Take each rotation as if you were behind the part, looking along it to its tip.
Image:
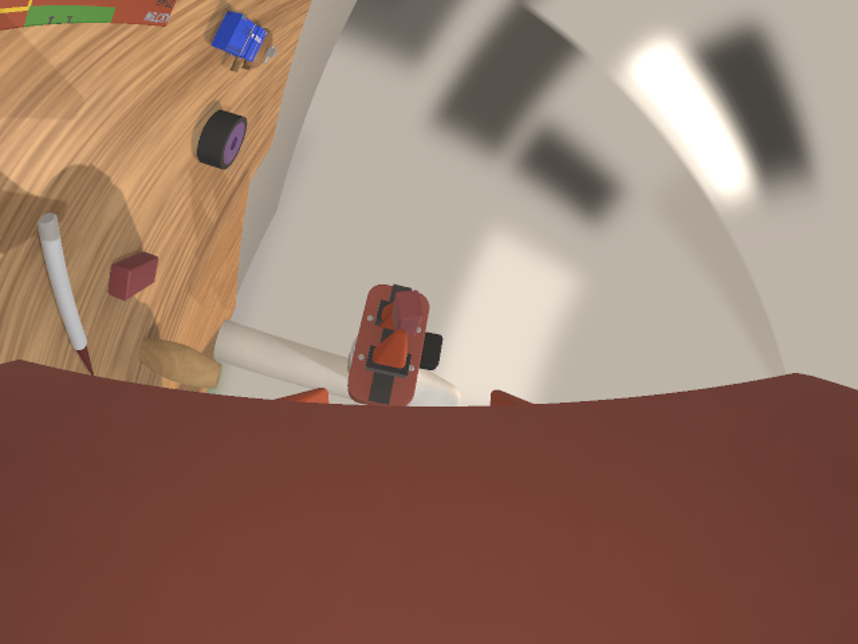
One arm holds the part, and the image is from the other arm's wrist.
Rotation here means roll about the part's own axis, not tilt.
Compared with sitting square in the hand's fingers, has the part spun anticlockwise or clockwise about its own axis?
Clockwise
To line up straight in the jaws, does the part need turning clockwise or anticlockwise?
Anticlockwise
